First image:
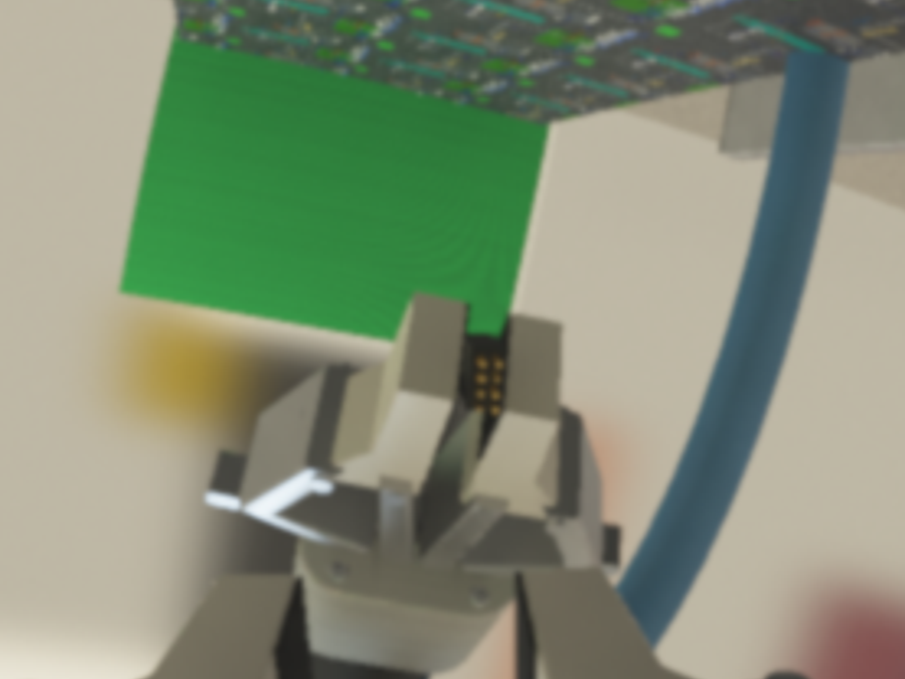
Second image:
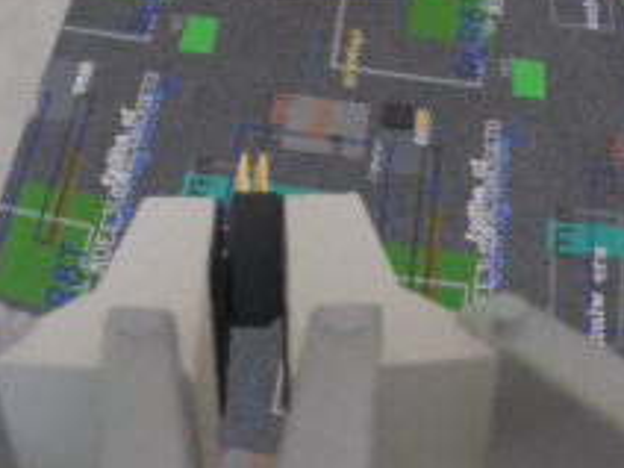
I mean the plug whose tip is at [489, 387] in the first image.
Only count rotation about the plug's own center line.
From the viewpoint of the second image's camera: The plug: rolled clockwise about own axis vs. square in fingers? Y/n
yes
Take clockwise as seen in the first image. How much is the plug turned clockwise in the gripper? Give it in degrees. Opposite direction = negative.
-9
